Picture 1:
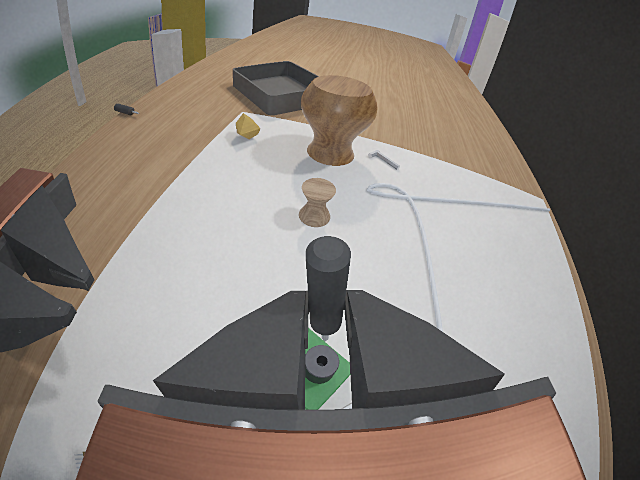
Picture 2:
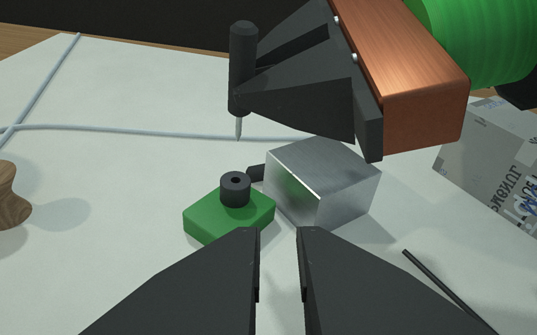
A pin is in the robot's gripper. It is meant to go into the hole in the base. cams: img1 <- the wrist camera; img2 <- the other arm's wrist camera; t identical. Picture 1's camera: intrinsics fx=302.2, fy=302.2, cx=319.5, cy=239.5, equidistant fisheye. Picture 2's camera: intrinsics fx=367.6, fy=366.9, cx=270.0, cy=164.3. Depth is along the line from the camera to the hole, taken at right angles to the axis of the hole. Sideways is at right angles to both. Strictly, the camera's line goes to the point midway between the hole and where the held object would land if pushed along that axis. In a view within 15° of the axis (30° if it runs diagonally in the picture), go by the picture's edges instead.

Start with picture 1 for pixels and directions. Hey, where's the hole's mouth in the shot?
[322, 360]

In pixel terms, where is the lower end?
[325, 341]

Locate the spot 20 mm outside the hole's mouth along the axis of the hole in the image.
[328, 347]

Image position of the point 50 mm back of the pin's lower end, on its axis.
[327, 273]

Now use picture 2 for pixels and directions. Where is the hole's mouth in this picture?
[235, 180]

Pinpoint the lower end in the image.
[237, 141]

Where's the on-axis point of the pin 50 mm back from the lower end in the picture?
[243, 49]

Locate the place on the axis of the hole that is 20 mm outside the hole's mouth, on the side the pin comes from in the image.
[237, 150]

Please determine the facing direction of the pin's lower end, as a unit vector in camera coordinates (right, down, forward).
[-0.11, 0.71, 0.69]

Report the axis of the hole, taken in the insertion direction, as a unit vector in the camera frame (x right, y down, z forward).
[-0.10, 0.80, 0.60]

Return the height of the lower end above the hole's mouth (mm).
27 mm

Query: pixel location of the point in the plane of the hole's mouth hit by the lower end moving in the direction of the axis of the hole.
[235, 182]

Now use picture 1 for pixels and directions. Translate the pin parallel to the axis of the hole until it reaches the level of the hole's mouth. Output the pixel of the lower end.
[317, 360]

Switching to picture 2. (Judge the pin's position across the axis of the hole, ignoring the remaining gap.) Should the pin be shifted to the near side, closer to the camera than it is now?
No

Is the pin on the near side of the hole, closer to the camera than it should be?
Yes

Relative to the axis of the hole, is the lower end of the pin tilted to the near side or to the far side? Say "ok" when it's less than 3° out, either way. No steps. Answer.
far side

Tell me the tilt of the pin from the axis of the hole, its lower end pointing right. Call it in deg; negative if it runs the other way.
-0.3

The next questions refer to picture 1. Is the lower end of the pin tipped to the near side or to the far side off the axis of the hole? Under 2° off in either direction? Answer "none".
far side

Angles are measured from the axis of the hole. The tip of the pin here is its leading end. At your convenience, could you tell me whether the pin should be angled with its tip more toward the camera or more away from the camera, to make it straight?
Toward
